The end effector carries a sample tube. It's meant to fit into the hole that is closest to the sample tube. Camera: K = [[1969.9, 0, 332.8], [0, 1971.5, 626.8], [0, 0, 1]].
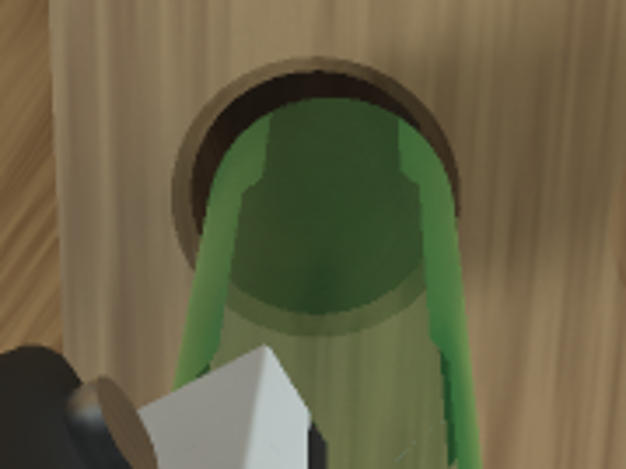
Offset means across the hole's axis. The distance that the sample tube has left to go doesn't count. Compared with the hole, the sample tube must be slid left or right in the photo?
Left
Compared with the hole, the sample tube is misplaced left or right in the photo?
Right
